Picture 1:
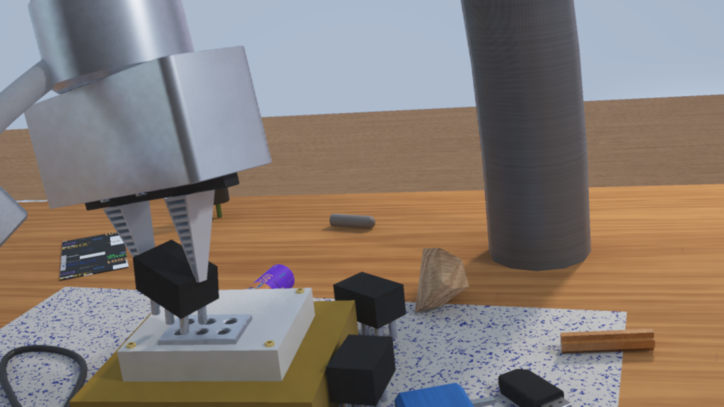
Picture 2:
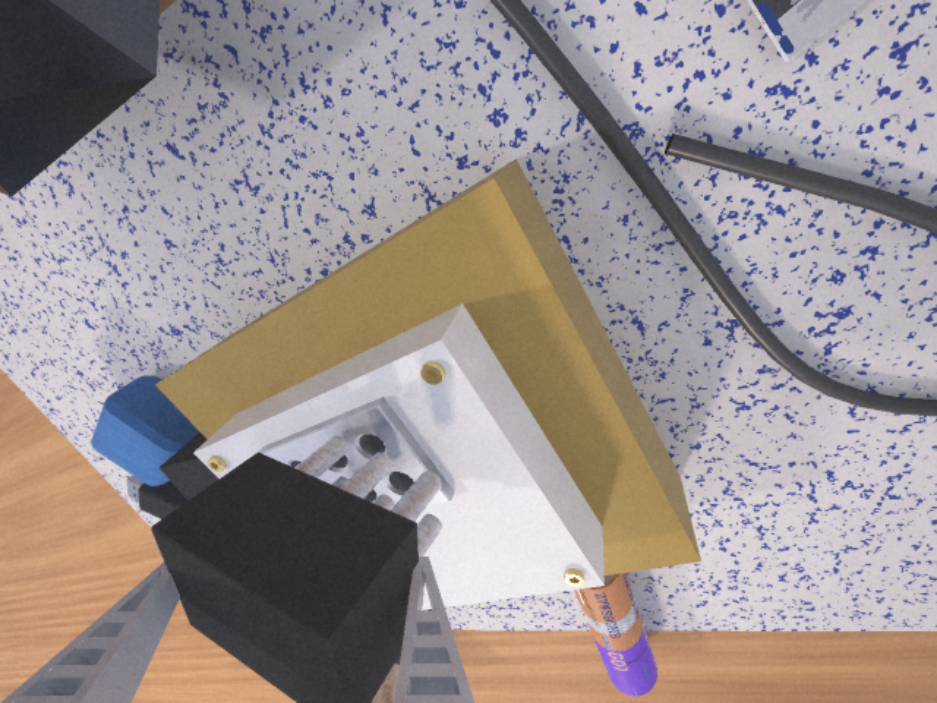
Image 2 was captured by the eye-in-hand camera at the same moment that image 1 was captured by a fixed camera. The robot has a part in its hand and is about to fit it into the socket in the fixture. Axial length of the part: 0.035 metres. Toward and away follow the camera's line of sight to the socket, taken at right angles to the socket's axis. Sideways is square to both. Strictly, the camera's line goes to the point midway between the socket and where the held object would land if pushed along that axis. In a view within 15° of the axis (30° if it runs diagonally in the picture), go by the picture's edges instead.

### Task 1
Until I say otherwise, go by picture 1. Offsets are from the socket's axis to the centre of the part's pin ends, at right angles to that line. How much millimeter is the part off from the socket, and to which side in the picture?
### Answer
13 mm to the left

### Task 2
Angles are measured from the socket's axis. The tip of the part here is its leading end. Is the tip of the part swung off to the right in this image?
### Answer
No.

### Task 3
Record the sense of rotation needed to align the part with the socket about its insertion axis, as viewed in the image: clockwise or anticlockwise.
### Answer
anticlockwise

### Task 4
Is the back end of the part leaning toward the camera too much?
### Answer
Yes

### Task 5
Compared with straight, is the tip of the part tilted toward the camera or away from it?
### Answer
The tip is tilted 13° away from the camera.

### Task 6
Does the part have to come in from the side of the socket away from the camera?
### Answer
Yes
